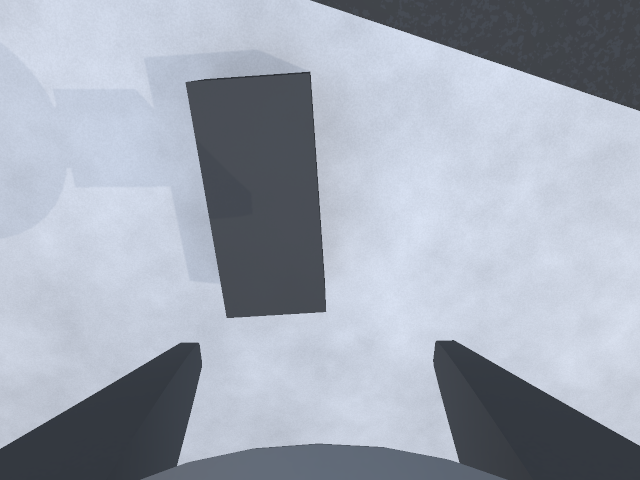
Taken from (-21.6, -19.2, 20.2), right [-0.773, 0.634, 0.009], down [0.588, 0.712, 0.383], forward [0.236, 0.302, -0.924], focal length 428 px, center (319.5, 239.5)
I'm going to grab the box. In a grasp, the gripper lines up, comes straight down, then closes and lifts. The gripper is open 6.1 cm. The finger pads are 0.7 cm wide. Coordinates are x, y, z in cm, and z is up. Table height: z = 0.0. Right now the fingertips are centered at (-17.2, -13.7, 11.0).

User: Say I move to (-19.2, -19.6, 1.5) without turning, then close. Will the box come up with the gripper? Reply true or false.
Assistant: true

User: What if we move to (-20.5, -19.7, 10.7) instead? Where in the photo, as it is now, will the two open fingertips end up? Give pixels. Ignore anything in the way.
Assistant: (108, 76) and (404, 75)

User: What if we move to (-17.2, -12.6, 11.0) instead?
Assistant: (230, 379) and (456, 377)

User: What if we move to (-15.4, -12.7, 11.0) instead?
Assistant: (181, 410) and (400, 408)

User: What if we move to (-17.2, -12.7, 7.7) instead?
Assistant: (247, 311) and (426, 309)

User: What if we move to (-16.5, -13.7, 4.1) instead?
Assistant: (230, 257) and (377, 256)

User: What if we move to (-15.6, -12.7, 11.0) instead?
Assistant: (186, 408) and (405, 406)

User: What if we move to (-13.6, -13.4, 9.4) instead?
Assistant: (140, 389) and (332, 387)

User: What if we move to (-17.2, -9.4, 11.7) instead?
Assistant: (307, 470) and (528, 467)
